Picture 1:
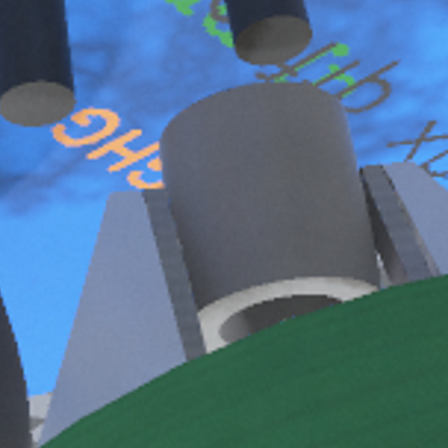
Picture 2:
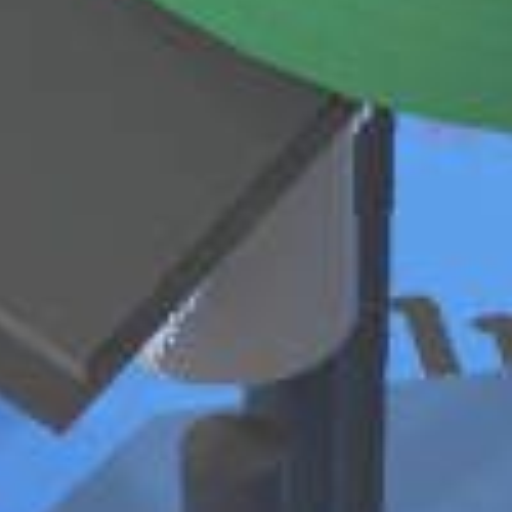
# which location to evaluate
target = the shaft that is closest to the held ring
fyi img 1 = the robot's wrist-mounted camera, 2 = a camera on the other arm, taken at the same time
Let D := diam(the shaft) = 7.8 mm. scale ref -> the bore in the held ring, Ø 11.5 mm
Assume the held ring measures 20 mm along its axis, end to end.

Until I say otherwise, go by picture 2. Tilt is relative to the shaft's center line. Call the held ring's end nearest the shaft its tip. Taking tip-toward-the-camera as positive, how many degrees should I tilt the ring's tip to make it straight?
-2 degrees

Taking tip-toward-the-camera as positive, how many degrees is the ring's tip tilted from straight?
2 degrees

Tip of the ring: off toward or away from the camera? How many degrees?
Toward, 2°

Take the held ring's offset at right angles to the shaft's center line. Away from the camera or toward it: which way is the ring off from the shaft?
away

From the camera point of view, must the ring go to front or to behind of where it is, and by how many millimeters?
To front, 3.9 mm

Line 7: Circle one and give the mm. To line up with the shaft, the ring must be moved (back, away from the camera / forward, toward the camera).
Forward, toward the camera, 3.9 mm

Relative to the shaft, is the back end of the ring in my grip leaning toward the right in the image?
No
